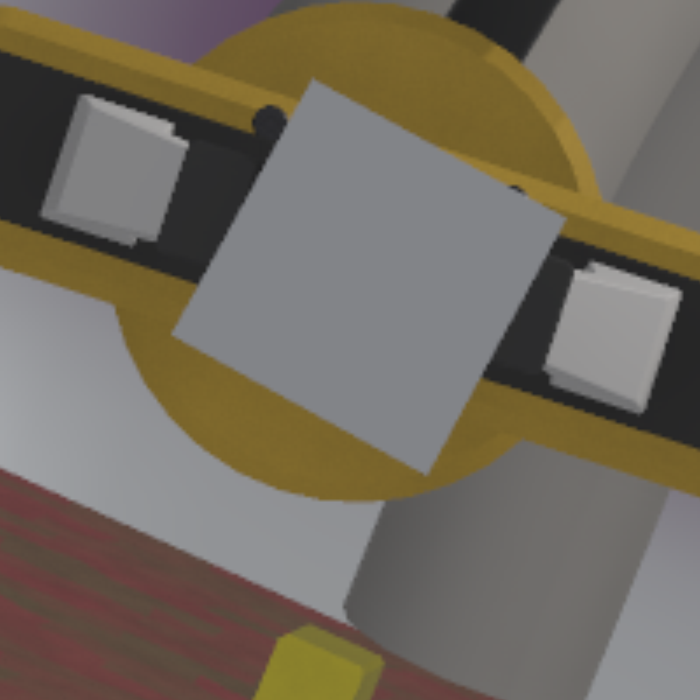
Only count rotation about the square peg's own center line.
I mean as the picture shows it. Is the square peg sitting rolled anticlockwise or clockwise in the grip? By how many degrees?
11° clockwise
